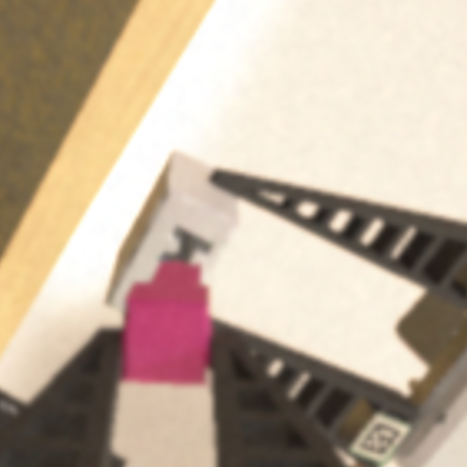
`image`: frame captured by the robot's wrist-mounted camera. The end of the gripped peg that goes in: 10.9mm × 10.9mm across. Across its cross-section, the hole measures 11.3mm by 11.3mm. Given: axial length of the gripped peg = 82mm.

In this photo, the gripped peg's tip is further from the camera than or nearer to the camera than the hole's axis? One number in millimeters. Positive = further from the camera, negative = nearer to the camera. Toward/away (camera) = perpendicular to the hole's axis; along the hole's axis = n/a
2
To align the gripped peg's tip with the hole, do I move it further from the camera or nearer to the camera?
nearer
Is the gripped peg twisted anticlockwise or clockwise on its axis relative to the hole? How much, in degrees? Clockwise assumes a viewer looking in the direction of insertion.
27 deg anticlockwise
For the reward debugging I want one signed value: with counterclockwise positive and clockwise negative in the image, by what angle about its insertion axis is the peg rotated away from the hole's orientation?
27°
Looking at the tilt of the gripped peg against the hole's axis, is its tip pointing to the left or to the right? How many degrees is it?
1 deg right
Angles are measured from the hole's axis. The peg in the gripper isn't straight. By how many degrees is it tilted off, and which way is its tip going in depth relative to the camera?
12°, tip away from the camera
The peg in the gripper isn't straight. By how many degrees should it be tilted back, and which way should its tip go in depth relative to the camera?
12°, tip toward the camera
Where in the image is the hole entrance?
[184, 252]
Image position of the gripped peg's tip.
[179, 283]
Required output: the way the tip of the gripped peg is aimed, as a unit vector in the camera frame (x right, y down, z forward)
[0.14, -0.20, 0.97]
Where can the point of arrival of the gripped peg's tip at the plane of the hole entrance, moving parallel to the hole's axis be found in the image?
[181, 258]
